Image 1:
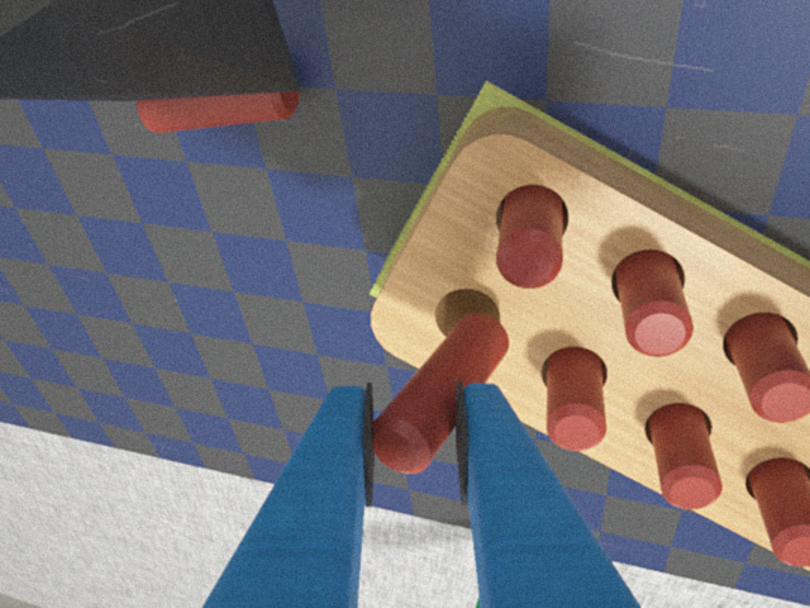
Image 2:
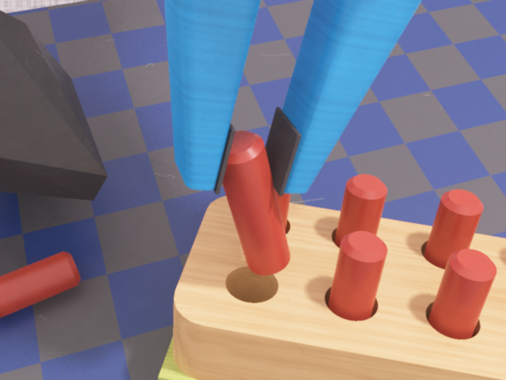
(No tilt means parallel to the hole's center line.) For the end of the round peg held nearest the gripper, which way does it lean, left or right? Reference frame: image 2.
left
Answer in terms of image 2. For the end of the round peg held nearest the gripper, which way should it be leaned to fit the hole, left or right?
right
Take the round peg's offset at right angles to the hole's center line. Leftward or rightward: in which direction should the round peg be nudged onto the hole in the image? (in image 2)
Leftward
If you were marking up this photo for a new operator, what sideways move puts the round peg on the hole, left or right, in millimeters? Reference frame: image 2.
Left, 4.9 mm
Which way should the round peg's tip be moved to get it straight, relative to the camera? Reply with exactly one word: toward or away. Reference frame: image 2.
toward
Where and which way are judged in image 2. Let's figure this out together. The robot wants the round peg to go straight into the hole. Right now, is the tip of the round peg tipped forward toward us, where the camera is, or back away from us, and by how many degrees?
Back away from us, 8 degrees.
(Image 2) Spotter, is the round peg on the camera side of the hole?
No
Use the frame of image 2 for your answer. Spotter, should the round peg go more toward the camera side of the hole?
Yes
